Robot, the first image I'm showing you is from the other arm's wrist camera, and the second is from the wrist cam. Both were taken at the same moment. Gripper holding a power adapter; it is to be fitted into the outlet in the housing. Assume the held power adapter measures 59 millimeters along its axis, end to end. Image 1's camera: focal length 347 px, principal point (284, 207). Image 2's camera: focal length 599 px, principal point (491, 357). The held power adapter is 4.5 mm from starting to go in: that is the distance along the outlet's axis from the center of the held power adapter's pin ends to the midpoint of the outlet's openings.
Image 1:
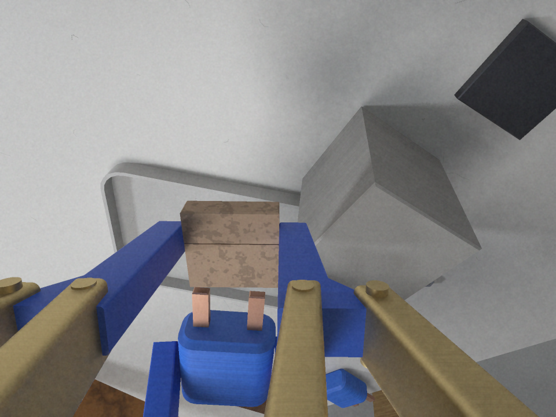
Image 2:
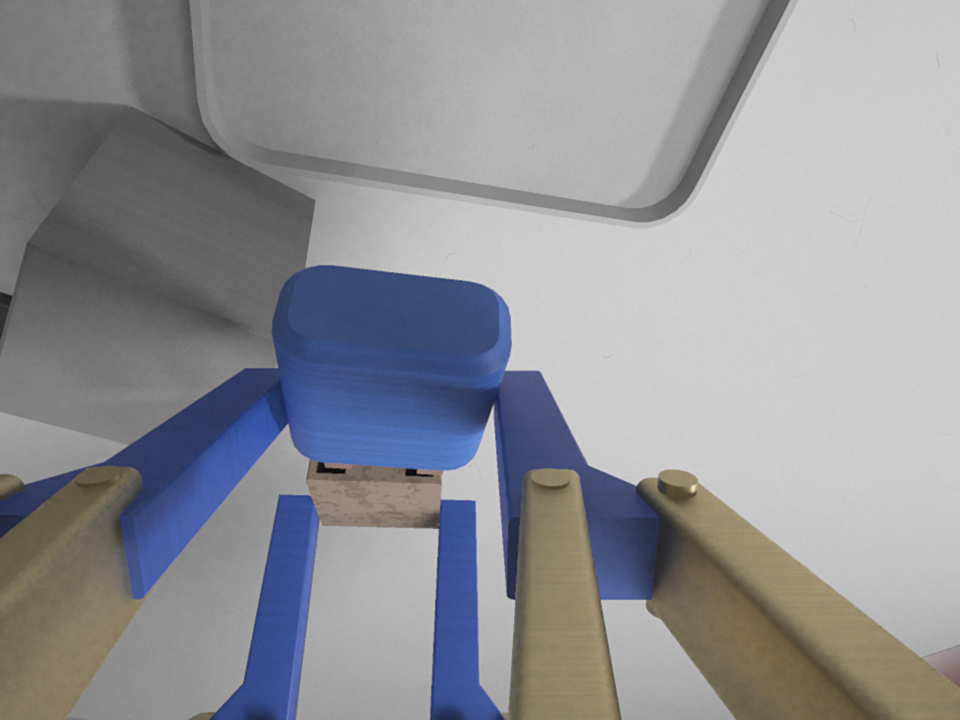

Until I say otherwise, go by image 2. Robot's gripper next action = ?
Tilt the power adapter's rear end 5° to the left, pivoting on its leading end. Move the power adapter 2.2 mm to the left and 2.1 mm further from the camera. Then push it straight in.
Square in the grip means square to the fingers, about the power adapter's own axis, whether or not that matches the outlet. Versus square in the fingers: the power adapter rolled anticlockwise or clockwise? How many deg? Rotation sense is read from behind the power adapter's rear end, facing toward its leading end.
0°
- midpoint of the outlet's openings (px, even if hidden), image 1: (235, 280)
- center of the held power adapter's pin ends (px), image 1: (229, 292)
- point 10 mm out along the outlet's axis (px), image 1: (237, 299)
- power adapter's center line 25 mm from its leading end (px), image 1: (228, 336)
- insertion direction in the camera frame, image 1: [0.02, -0.89, -0.46]
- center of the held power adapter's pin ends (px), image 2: (385, 464)
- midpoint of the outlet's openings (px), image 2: (376, 466)
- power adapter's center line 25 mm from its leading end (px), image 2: (389, 412)
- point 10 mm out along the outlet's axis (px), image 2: (373, 448)
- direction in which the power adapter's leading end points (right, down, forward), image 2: [-0.18, 0.59, 0.79]
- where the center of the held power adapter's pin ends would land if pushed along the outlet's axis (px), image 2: (386, 472)
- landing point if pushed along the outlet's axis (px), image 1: (228, 282)
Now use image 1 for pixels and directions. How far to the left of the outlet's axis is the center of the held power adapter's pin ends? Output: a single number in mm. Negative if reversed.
2.9
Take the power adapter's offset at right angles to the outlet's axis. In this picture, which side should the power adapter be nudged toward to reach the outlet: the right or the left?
It should be nudged toward the right.
